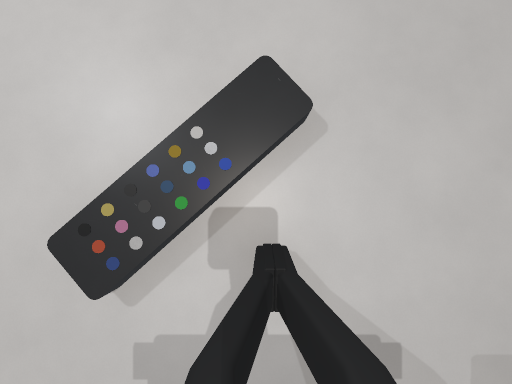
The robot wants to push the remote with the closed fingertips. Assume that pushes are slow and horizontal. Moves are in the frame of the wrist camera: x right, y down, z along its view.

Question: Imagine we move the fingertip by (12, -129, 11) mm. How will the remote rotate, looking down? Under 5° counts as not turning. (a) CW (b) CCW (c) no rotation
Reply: b

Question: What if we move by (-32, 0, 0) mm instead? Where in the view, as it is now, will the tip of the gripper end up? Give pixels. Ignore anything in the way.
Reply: (216, 262)

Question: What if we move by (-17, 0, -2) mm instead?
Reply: (241, 263)
